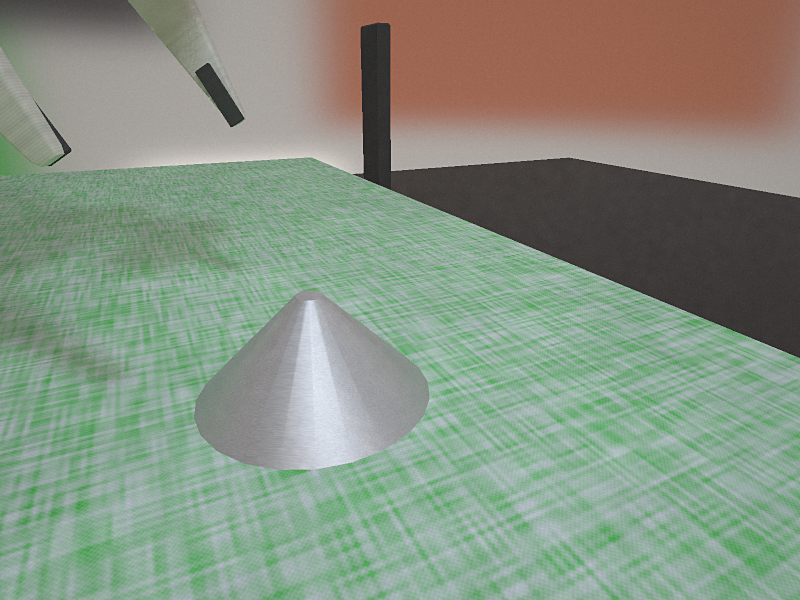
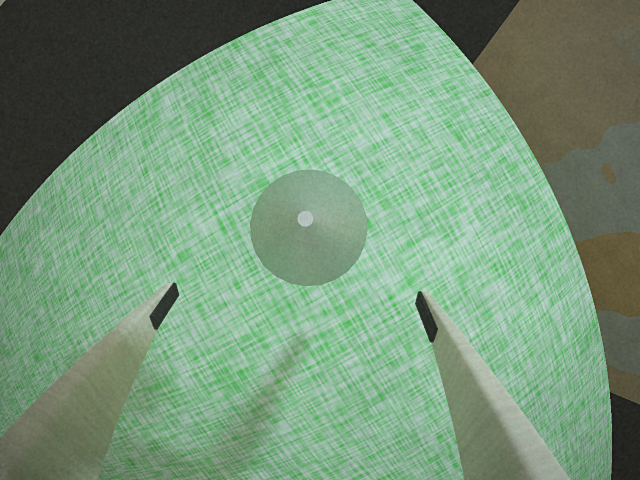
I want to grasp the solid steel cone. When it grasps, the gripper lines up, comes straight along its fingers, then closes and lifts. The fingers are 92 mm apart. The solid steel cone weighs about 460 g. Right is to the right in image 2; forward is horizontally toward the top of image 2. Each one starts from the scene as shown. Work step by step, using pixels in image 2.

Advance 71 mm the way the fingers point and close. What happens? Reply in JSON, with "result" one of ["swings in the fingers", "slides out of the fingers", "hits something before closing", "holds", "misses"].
Open fingertips: [228, 220] and [383, 223]
Their height above the table: 20 mm
Way in: clear.
The fingers overlap it by 15 mm from their tips.
They meet a corner or a slope.
That's too steep for friction to hold.
Answer: {"result": "slides out of the fingers"}

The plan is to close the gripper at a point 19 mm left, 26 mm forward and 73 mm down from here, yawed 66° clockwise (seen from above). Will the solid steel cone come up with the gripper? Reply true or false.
Open fingertips: [248, 173] and [301, 308]
Their height above the table: 8 mm
Way in: clear.
The fingers overlap it by 6 mm from their tips.
They meet a corner or a slope.
That's too steep for friction to hold.
Answer: false

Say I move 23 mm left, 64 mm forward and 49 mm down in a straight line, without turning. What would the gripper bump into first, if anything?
Path of the gripper's tip: [292, 296] to [260, 167]
Height above the table: 81 mm to 33 mm
Nothing is in the way.
Answer: Nothing
